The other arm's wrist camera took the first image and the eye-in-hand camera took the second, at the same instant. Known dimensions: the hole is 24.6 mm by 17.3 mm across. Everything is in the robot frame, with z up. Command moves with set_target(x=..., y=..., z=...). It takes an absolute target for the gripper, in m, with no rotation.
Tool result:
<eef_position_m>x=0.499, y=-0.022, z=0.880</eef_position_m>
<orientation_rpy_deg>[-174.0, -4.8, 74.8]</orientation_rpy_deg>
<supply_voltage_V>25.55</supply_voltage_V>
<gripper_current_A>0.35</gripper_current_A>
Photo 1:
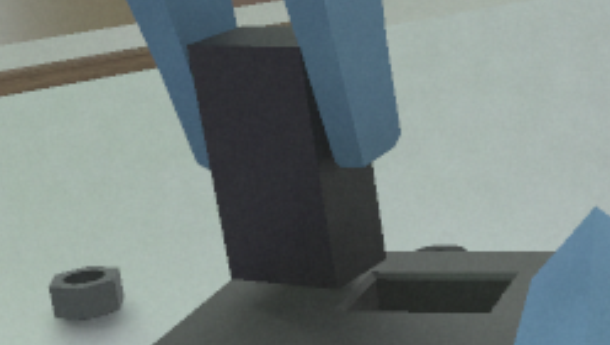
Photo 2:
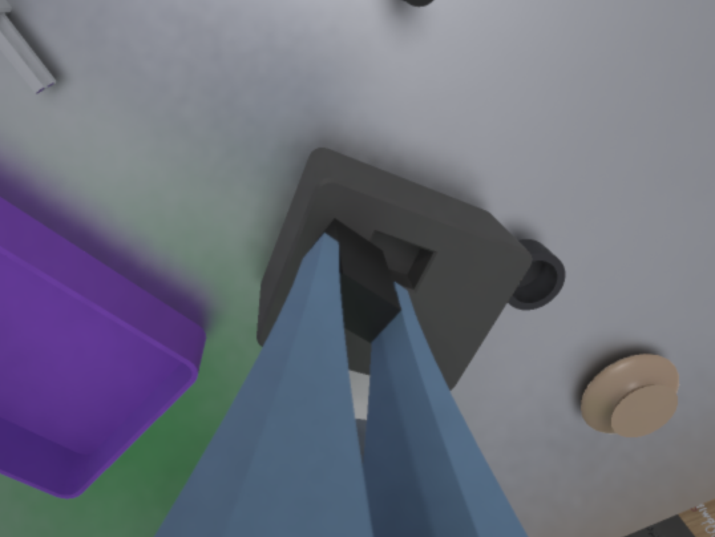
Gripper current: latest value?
0.35 A

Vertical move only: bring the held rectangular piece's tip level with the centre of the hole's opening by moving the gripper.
set_target(x=0.499, y=-0.022, z=0.876)

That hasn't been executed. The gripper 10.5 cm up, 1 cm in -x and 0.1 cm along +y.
set_target(x=0.489, y=-0.021, z=0.985)
